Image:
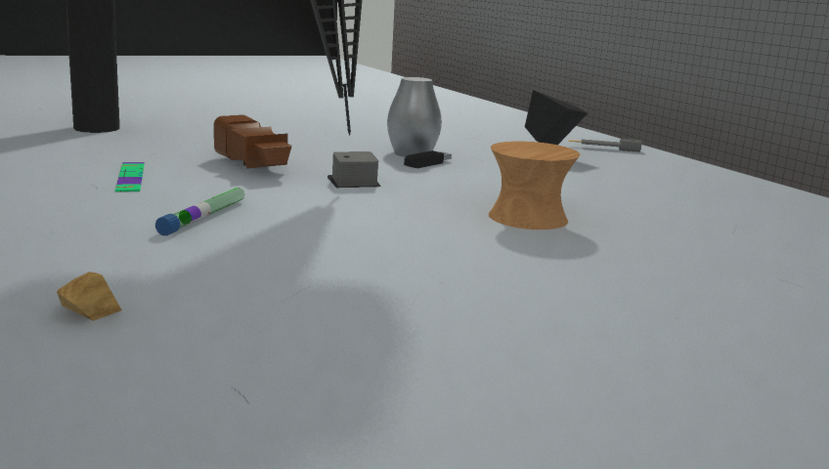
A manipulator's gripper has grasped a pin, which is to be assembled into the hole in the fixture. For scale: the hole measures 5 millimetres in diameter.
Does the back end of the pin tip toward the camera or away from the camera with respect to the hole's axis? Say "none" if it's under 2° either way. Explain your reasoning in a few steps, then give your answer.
If it were straight, the pin would be seen about 74° from end-on
It's seen about 80° from end-on
Its back end leans 80 - 74 = 6° away from the camera, so its leading end points toward the camera
Answer: away
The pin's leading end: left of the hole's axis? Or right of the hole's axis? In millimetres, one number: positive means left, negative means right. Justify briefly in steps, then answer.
Leading end at [349, 135], hole at [346, 156]
Gap along the axis ≈ 16.8 mm
Pushed straight in, it lands at [348, 156]
Its miss has a component of 2.1 px right
Scale that way ≈ 1.29 px/mm
Offset = 2.1 / 1.29 = 1.6 mm
Answer: -1.6
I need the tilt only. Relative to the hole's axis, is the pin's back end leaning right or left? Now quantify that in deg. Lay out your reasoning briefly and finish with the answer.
Leading end at [349, 135]
30 mm back along its center line: [345, 96]
If it were straight, that would be at [351, 97]
The difference has a component of 6.0 px left
At about 1.33 px/mm, that's 6.0 / 1.33 = 4.5 mm
Its back end leans asin(4.5 / 30) = 9° that way, so its leading end points right
Answer: left, 9°
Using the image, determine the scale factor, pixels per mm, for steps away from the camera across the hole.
0.4
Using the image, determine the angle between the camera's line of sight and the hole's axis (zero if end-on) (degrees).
73°
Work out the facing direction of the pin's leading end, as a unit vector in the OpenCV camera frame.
[0.08, 0.95, 0.29]
